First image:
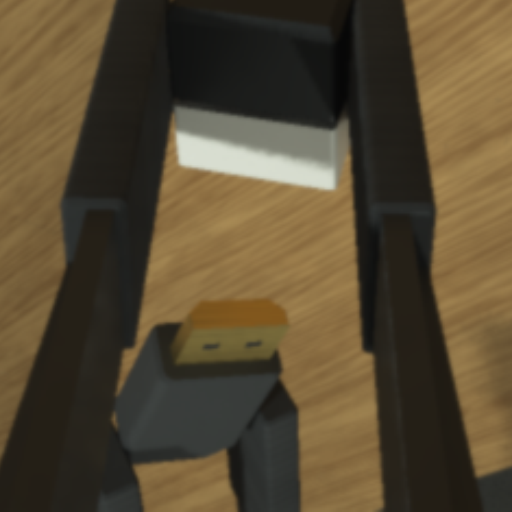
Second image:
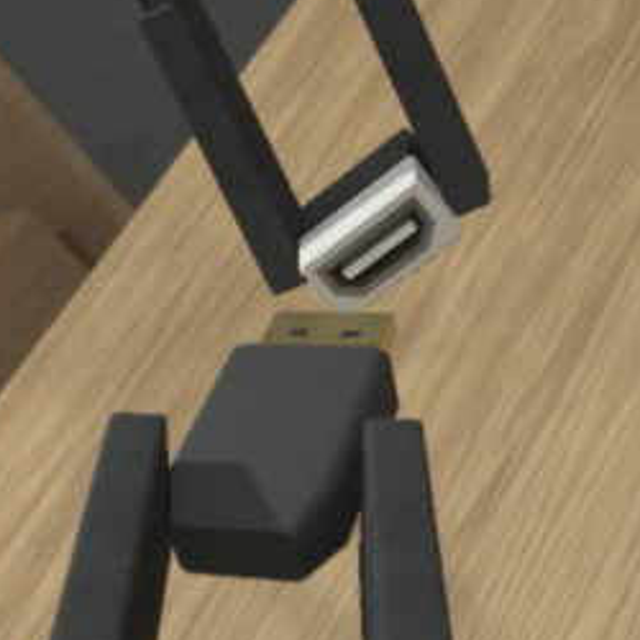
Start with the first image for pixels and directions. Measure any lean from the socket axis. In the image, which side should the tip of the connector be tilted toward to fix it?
Left

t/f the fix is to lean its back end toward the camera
true

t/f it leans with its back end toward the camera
false

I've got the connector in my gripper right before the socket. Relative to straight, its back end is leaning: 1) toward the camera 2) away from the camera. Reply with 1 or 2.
2

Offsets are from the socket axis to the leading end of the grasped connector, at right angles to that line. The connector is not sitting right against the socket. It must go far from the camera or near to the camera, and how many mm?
Far from the camera, by 3.5 mm.

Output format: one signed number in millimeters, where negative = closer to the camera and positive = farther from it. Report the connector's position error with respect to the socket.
-3.5

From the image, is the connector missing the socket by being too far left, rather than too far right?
Yes

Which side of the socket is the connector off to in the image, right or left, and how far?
Left, 4.7 mm

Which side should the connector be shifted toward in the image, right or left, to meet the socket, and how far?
Right, 4.7 mm
